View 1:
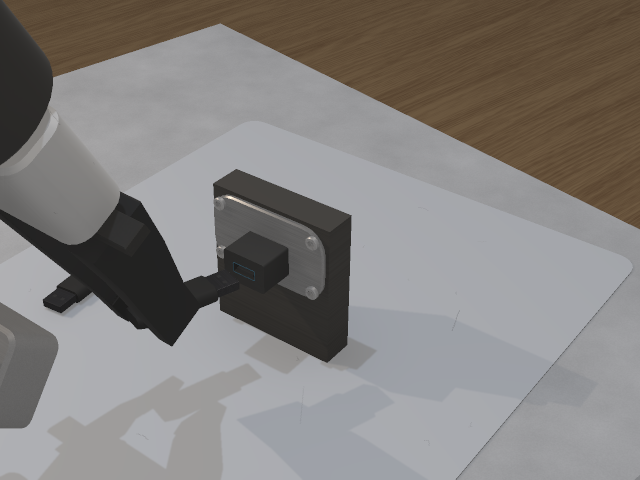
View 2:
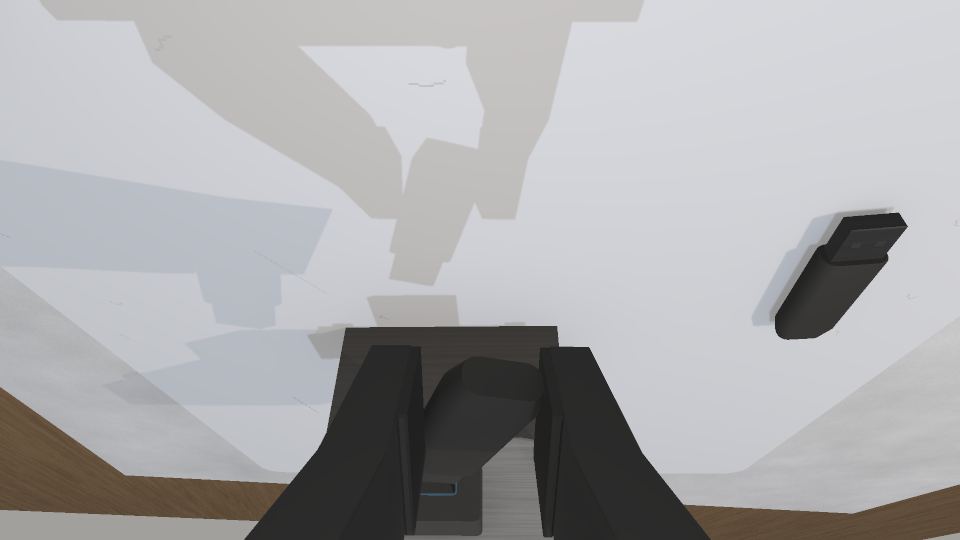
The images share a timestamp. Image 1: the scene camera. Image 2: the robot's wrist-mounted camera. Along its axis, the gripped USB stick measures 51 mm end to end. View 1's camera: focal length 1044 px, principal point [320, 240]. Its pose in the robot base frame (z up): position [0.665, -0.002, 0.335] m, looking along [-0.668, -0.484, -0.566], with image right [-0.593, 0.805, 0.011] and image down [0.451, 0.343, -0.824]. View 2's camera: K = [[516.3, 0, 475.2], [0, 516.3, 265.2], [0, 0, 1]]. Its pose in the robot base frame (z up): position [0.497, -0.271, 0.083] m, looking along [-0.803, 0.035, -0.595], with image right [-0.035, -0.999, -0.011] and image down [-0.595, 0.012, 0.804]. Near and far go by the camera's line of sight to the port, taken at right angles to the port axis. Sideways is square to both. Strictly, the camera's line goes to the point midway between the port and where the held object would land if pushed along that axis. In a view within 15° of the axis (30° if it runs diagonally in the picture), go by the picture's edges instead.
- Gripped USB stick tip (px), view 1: [232, 278]
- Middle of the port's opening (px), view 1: [243, 271]
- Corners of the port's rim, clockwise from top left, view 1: [233, 262], [254, 272], [254, 280], [233, 270]
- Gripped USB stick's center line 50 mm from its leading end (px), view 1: [133, 318]
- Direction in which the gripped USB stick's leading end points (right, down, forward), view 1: [0.81, -0.32, 0.49]
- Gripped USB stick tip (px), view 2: [429, 471]
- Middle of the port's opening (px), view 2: [428, 482]
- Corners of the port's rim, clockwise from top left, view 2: [403, 471], [455, 471], [455, 493], [401, 493]
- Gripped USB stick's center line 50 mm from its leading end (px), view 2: [501, 380]
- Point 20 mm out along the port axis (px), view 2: [417, 456]
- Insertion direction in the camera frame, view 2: [0.03, 0.59, 0.80]
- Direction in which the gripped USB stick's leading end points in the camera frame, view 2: [-0.28, 0.57, 0.77]
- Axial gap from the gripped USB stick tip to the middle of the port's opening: 6.8 mm
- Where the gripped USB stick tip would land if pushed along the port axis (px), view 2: [432, 479]
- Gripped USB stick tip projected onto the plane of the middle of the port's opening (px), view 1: [242, 271]
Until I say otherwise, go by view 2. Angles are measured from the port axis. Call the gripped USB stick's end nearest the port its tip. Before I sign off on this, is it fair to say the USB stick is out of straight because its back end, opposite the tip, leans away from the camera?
No
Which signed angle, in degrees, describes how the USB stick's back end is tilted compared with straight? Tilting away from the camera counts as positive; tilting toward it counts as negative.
-8°
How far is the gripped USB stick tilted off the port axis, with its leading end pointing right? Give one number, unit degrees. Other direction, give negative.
-16
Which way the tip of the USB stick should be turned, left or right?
It should be turned to the right.
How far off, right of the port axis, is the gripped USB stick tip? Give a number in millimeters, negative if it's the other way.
1.1
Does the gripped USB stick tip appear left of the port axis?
No
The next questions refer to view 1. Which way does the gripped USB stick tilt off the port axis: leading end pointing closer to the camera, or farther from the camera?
Closer
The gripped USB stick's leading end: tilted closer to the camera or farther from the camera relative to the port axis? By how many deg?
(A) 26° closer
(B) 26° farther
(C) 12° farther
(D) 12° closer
D
